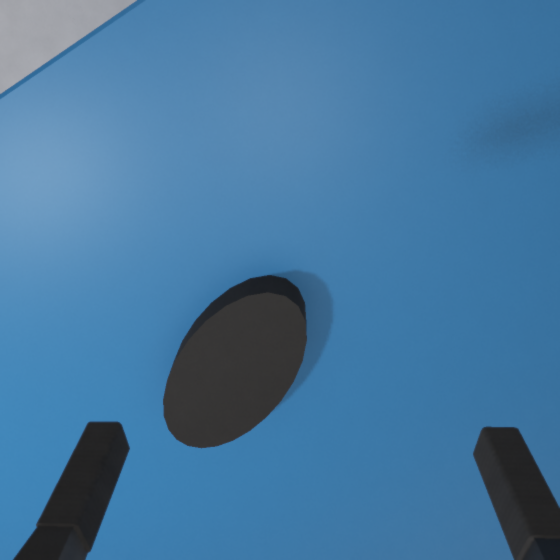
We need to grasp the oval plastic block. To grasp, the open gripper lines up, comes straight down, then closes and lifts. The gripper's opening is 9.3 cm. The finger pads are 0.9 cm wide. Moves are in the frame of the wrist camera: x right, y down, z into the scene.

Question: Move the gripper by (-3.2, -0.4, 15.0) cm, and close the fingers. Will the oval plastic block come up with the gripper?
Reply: Yes.

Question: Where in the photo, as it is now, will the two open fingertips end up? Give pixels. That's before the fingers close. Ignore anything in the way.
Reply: (162, 341) and (311, 342)
